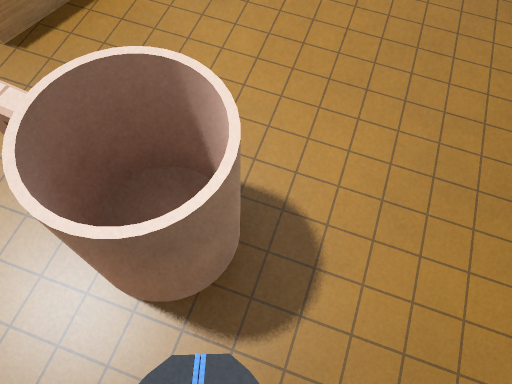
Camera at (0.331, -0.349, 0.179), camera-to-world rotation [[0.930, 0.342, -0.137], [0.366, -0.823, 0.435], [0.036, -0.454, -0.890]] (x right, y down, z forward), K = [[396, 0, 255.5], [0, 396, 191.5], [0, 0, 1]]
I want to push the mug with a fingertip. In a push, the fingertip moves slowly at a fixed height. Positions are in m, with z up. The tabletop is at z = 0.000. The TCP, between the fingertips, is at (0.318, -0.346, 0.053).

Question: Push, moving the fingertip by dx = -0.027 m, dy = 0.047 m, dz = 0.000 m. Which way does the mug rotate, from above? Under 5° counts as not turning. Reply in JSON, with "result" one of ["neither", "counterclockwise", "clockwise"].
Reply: {"result": "counterclockwise"}
